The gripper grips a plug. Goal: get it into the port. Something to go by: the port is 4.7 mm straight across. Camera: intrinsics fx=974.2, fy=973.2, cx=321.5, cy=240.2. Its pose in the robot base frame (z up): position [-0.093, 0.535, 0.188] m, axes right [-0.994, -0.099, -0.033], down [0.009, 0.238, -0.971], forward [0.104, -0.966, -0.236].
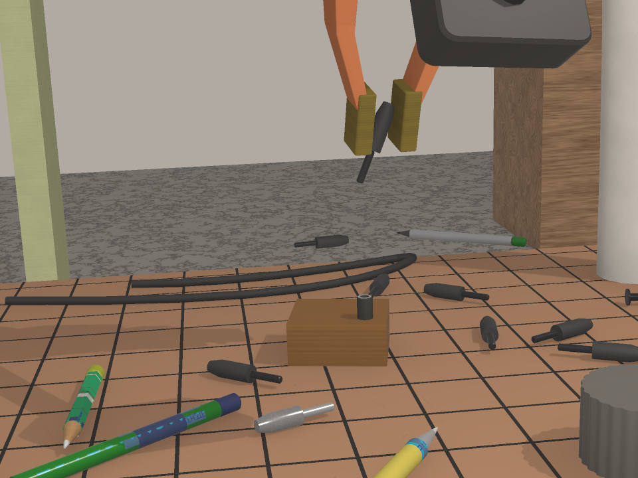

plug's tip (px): (359, 182)
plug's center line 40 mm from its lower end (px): (386, 110)
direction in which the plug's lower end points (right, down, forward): [-0.35, 0.93, 0.10]
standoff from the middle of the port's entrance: 61.1 mm
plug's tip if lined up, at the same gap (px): (361, 184)
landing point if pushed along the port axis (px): (362, 294)
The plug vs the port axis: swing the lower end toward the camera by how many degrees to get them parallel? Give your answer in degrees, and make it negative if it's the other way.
-8
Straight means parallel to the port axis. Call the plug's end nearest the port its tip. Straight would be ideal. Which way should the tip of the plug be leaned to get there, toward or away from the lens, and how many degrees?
Away from the lens, 8°
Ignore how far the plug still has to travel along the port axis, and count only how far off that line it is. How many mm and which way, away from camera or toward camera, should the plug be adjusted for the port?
3.9 mm toward the camera.
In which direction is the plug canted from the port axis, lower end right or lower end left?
left
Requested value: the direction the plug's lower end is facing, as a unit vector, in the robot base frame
[0.36, 0.16, -0.92]
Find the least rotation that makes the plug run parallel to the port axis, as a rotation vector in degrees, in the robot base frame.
[-9, 21, 0]
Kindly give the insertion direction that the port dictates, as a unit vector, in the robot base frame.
[0.00, 0.00, -1.00]
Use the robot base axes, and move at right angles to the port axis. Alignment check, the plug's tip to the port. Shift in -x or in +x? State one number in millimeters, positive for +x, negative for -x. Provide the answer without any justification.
-1.6
